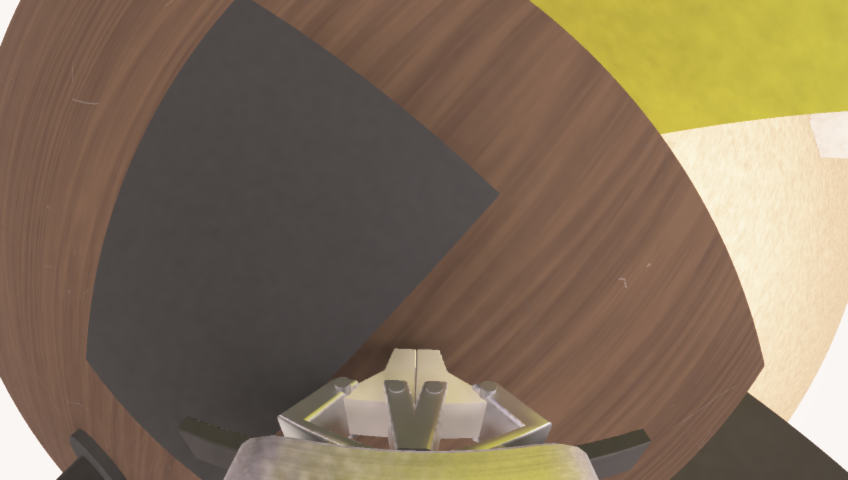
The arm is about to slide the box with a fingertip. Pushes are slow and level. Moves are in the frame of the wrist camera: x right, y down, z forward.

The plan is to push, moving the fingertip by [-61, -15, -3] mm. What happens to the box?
It slides along with almost no turn.

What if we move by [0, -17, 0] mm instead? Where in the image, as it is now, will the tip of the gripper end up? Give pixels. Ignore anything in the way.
[415, 320]
